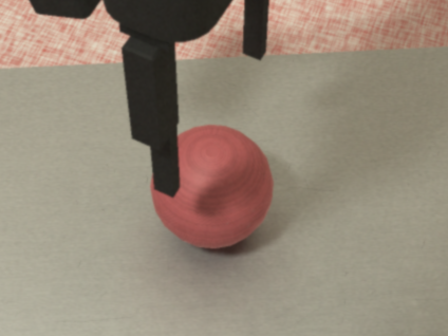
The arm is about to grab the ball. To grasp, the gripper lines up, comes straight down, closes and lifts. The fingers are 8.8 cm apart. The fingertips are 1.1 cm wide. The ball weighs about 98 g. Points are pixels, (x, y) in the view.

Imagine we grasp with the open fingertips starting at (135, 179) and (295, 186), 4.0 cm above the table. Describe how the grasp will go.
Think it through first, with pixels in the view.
Way in: clear.
The fingers overlap it by 2.8 cm from their tips.
Width at the pads: 6.5 cm
Once gripped, the pads press on it about 10° from head-on.
Weight: about 98 g
Center of mass: (212, 186), 0.2 cm horizontally from the middle of where it's gripped
The pads can hold that.
Answer: It's held firmly, and lifts cleanly.
